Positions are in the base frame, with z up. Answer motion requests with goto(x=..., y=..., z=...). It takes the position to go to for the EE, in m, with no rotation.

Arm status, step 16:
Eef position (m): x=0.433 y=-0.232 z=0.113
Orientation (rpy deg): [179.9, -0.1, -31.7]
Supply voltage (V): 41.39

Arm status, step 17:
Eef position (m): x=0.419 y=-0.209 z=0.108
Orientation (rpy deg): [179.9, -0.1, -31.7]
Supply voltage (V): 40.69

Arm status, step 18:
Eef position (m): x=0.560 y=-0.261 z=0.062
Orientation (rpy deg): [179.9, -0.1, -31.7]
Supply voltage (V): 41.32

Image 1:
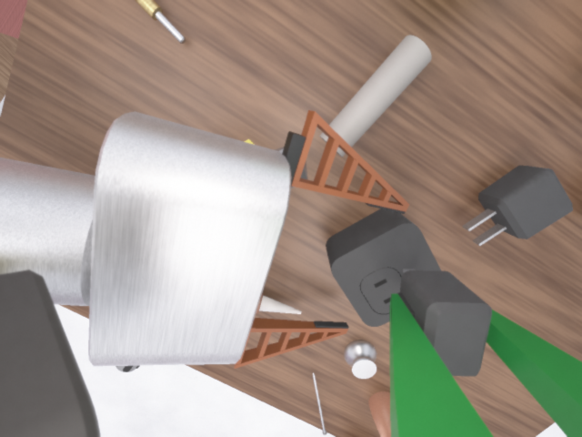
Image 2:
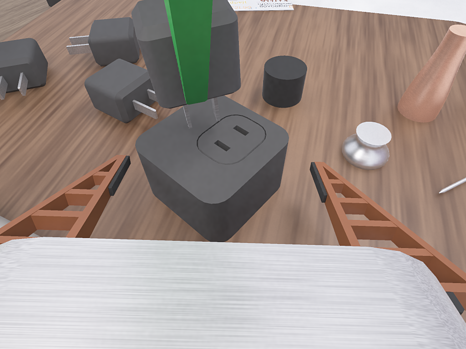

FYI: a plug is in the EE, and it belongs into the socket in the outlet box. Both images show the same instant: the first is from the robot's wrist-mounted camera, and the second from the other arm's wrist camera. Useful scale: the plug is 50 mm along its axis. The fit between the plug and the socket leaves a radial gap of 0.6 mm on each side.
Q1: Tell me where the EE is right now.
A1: x=0.560 y=-0.261 z=0.062
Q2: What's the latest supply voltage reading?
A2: 41.32 V
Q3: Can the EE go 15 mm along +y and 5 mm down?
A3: goto(x=0.560, y=-0.246, z=0.057)
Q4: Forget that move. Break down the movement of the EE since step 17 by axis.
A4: x=0.141 y=-0.052 z=-0.046
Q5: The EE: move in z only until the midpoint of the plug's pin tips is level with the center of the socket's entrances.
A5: goto(x=0.560, y=-0.261, z=0.057)
